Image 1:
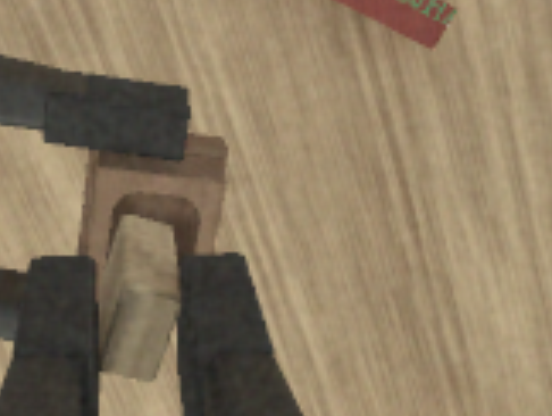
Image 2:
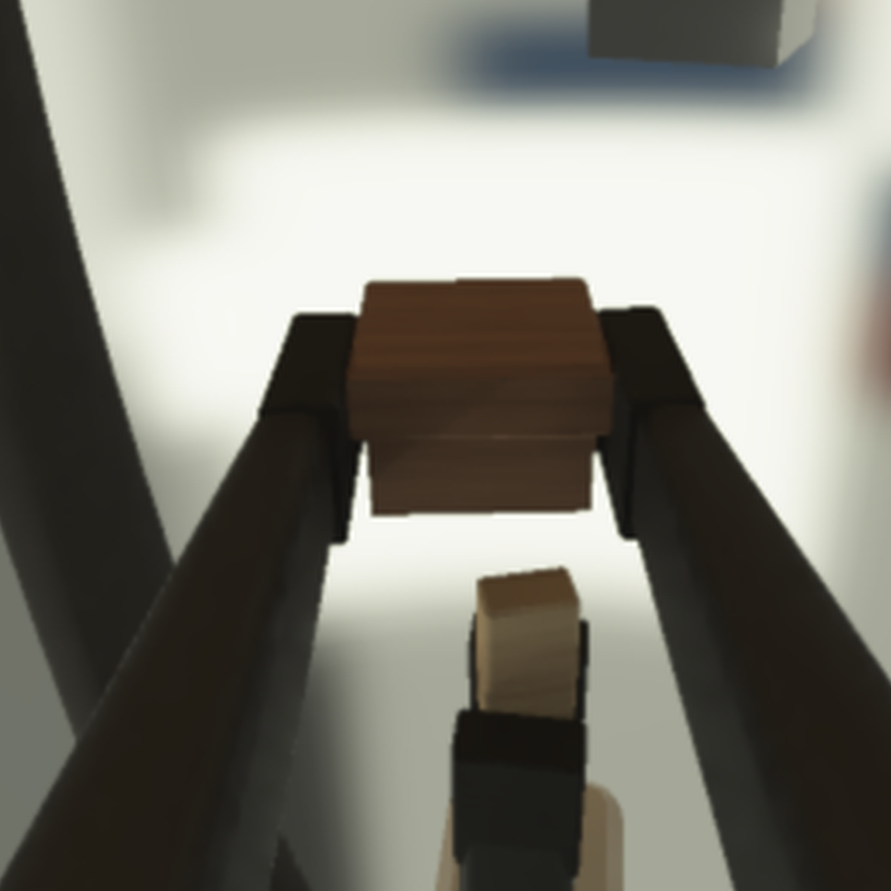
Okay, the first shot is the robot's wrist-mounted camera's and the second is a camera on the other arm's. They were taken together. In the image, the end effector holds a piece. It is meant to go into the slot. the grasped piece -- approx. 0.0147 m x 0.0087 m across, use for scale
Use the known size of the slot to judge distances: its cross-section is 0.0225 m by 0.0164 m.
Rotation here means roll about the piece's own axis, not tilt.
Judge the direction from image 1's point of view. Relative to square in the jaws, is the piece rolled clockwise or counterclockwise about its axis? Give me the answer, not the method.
clockwise
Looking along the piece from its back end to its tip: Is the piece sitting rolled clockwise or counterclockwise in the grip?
clockwise
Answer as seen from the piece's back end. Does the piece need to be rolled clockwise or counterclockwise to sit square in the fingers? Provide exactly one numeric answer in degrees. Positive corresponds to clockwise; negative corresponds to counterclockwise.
-17
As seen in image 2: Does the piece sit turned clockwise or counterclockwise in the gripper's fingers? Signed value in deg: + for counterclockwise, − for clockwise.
17
